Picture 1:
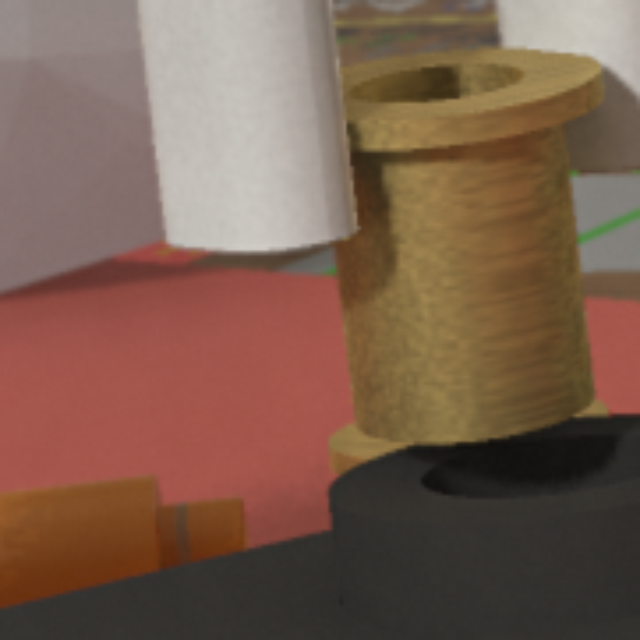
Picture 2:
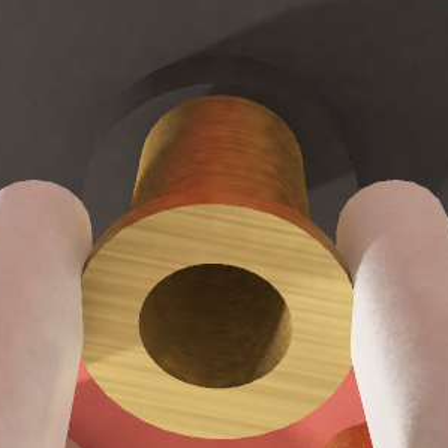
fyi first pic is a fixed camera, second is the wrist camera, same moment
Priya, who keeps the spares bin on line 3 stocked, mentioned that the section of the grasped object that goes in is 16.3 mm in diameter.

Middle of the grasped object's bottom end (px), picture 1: [475, 408]
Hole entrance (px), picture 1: [549, 465]
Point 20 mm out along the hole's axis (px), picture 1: [517, 175]
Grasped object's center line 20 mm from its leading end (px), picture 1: [442, 124]
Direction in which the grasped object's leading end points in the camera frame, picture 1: [0.07, 0.97, 0.24]
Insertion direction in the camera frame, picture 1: [0.08, 0.98, 0.18]
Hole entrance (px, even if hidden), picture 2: [220, 211]
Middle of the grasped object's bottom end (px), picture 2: [221, 168]
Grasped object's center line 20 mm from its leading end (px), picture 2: [216, 302]
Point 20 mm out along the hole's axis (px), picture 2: [225, 338]
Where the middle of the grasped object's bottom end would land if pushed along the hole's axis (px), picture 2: [220, 151]
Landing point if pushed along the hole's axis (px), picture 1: [481, 456]
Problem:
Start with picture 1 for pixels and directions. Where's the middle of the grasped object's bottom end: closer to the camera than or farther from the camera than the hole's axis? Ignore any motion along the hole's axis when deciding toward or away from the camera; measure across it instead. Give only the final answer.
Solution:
Farther
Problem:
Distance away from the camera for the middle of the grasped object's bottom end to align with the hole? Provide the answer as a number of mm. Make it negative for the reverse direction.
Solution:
-5.4
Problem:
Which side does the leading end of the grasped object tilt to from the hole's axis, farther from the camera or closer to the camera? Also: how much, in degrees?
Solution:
Farther, 3 deg
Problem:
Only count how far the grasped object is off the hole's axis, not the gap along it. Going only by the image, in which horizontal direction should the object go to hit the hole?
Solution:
Rightward
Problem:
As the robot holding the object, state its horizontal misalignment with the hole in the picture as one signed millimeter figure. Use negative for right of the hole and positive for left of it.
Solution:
+4.5 mm
